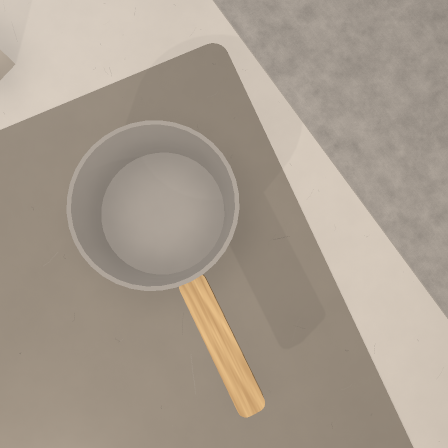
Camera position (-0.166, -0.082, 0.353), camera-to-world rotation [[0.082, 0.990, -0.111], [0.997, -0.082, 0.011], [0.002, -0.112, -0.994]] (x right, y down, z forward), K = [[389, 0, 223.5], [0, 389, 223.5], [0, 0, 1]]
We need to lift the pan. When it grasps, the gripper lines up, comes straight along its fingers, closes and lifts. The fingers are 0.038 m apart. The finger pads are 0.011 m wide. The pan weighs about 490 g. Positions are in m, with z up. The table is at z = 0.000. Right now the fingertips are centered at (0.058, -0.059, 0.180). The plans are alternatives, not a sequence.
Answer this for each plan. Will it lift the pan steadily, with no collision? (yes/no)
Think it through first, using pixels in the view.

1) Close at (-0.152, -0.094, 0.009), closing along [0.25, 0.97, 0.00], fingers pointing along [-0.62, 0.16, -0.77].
Open fingertips: (189, 281) and (232, 289)
Their height above the table: 0.009 m
Way in: a finger hits the pan at (235, 348).
Answer: no

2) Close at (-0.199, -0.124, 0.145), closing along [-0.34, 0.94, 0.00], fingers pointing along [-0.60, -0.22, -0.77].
Open fingertips: (108, 227) and (173, 198)
Their height above the table: 0.145 m
Way in: clear.
Between the pads: nothing. They close 0.125 m short of it.
Answer: no
